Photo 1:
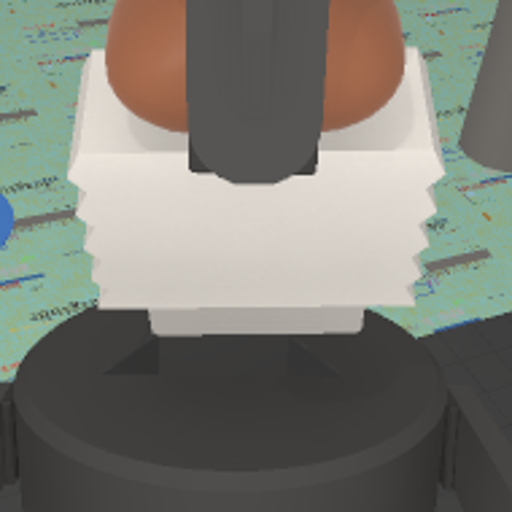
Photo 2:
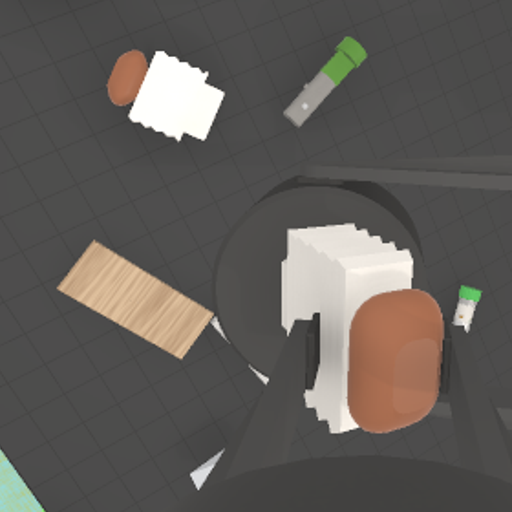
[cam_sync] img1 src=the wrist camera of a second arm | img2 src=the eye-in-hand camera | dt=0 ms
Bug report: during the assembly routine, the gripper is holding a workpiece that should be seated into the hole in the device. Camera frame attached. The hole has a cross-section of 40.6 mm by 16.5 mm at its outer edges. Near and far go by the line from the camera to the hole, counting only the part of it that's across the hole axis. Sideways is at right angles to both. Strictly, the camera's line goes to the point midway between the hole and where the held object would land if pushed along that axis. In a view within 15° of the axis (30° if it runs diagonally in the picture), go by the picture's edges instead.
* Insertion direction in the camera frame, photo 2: [-0.03, -0.23, 0.97]
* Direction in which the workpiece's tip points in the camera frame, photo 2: [-0.55, -0.25, 0.80]
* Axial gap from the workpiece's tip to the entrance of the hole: 8.1 mm
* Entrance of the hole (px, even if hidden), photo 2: (311, 298)
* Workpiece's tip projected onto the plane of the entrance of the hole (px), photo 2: (303, 282)
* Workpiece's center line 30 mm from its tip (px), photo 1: (255, 190)
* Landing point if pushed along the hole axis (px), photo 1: (255, 345)
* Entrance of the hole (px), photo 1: (223, 352)
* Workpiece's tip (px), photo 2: (300, 289)
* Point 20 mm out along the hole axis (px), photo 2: (304, 319)
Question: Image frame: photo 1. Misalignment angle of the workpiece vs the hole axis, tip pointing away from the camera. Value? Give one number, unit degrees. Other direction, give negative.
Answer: 32
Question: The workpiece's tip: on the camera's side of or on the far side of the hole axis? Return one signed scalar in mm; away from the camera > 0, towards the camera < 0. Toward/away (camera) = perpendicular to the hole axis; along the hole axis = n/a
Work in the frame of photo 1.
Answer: 3.1
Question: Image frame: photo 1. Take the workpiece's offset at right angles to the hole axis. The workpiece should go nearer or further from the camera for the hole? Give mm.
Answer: Nearer, 3.1 mm.
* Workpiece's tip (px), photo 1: (256, 303)
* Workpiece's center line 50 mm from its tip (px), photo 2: (378, 348)
